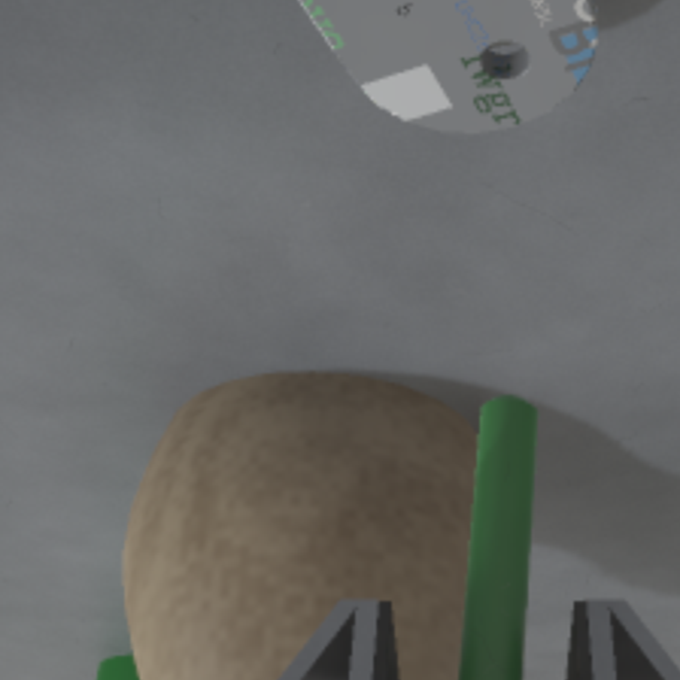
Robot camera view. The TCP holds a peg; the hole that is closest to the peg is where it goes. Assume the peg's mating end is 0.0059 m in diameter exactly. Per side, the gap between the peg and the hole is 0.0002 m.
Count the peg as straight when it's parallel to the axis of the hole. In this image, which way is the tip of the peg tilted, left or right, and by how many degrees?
Right, 4 degrees

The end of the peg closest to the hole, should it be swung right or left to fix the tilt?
It should be swung left.

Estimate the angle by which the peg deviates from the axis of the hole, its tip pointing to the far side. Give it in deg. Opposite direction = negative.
0

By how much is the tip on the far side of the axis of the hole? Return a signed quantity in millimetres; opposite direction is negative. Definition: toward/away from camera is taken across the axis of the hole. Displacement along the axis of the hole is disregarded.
0.1
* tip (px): [510, 404]
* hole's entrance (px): [505, 61]
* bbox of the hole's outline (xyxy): [480, 41, 530, 79]
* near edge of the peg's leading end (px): [510, 394]
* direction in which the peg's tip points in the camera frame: [0.07, -0.87, 0.49]
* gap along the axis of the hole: 48.7 mm
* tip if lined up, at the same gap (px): [510, 403]
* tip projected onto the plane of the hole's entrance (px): [505, 61]
